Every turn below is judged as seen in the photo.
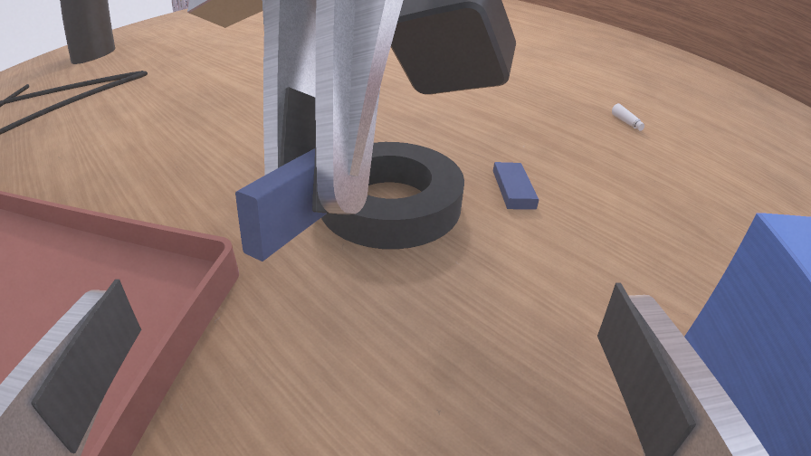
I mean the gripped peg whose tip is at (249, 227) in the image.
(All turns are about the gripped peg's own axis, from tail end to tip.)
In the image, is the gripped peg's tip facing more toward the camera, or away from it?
Toward

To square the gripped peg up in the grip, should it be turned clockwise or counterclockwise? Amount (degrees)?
Counterclockwise, 19°

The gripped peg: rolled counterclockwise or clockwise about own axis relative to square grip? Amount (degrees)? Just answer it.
Clockwise, 19°
